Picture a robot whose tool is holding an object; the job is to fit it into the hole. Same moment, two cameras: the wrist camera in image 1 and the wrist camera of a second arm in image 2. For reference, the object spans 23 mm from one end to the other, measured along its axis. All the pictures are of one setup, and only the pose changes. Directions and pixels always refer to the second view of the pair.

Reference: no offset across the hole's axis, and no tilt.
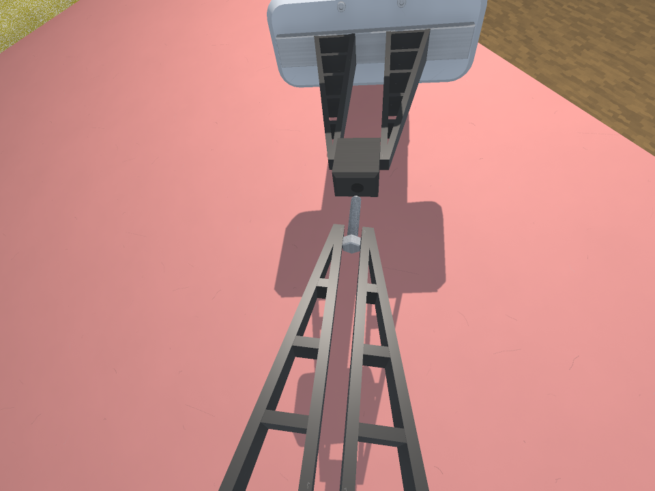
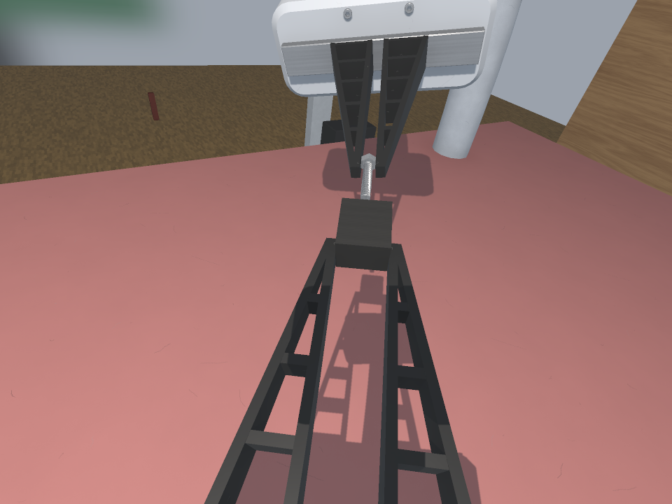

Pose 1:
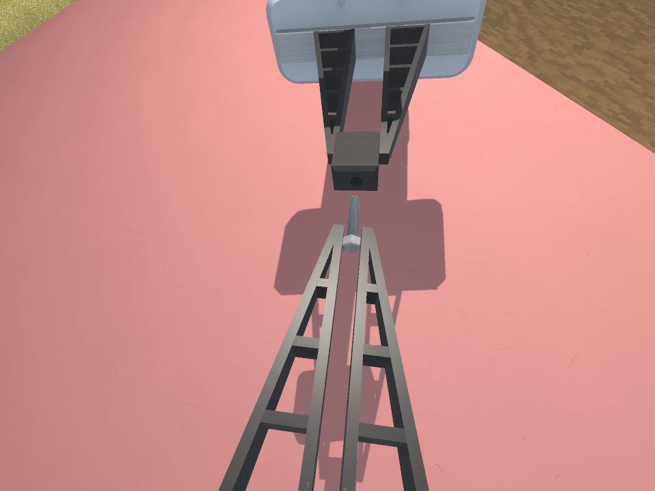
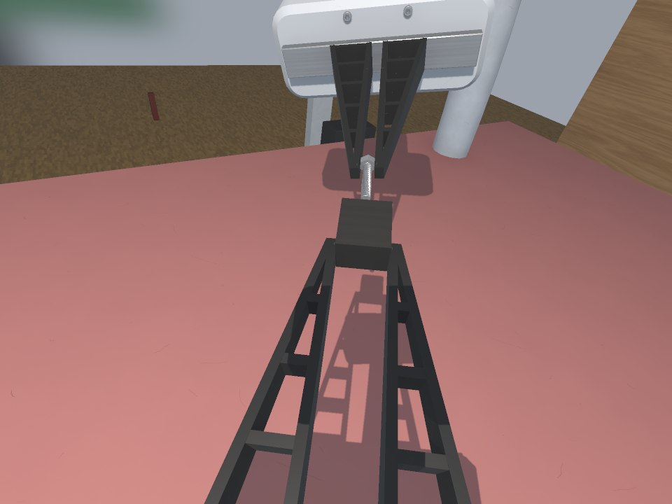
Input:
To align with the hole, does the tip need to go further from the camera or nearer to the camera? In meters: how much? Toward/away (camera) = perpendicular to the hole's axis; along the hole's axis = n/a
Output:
0.002 m nearer
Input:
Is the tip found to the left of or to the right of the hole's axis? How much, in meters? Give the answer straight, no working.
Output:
0.000 m
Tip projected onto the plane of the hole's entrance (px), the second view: (364, 213)
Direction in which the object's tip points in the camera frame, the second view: [-0.09, 0.80, -0.59]
